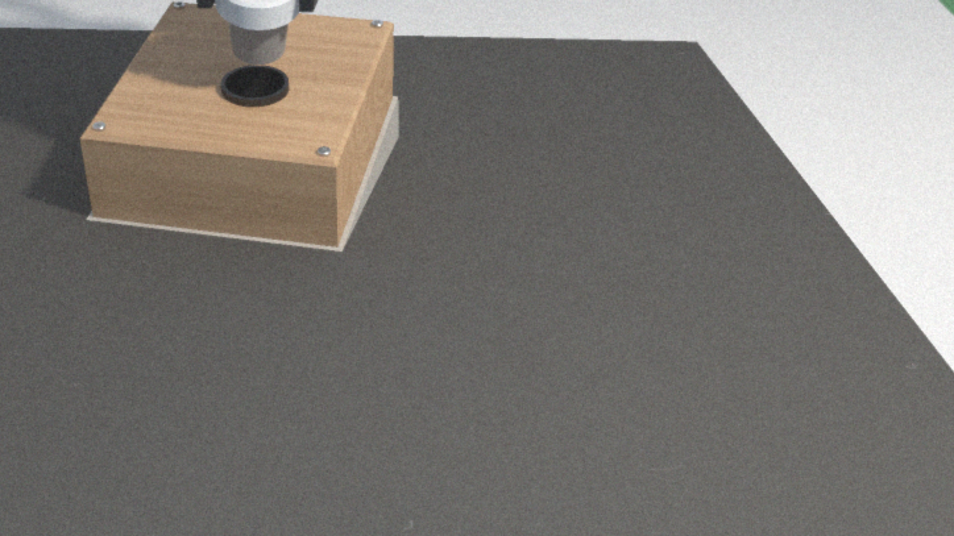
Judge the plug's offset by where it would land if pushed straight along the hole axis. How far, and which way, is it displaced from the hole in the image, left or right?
2.1 mm right
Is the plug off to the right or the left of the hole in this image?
The right
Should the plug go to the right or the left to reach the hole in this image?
The left
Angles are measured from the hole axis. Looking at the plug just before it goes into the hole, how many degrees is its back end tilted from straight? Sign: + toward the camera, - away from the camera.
+12°
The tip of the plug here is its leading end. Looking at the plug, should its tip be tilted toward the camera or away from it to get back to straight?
toward
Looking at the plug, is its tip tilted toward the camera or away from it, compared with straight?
away
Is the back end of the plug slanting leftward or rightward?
It slants rightward.
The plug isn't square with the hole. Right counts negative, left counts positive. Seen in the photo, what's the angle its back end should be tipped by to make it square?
3°
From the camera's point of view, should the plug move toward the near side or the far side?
Toward the near side.
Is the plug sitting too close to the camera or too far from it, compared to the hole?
Too far
